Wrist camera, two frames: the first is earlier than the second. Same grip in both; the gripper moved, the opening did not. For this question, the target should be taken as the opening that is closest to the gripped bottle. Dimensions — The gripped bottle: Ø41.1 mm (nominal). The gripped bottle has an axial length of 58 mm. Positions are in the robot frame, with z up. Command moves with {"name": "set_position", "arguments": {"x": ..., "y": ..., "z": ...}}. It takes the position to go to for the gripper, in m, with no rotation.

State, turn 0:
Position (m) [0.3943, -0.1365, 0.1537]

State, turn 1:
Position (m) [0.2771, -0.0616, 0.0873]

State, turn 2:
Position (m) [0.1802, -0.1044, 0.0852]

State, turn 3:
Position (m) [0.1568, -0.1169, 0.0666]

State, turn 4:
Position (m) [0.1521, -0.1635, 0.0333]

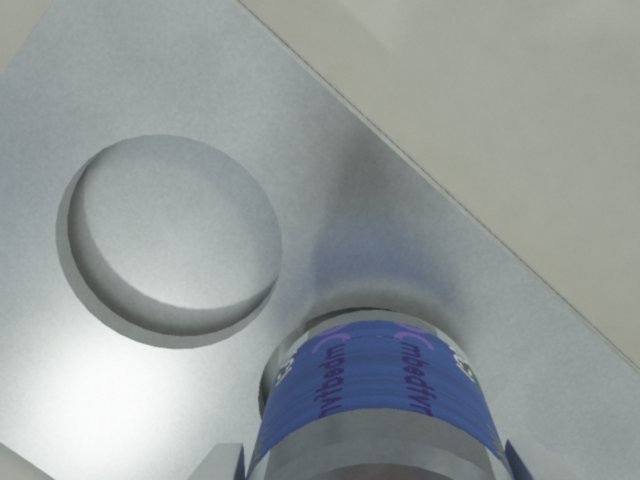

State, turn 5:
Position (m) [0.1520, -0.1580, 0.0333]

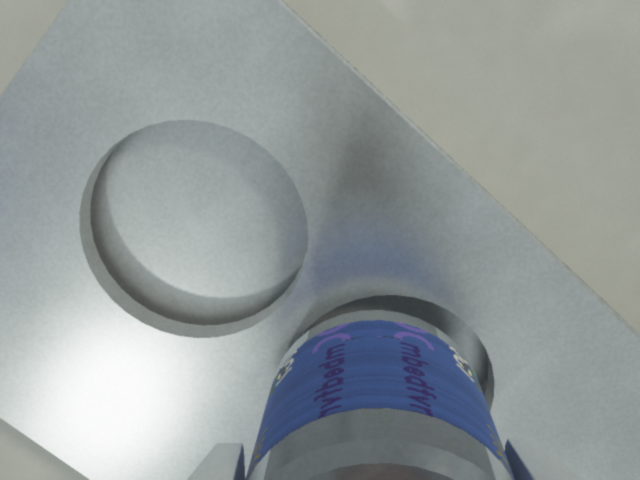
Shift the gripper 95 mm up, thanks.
{"name": "set_position", "arguments": {"x": 0.1520, "y": -0.1580, "z": 0.1283}}
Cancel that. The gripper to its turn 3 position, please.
{"name": "set_position", "arguments": {"x": 0.1568, "y": -0.1169, "z": 0.0666}}
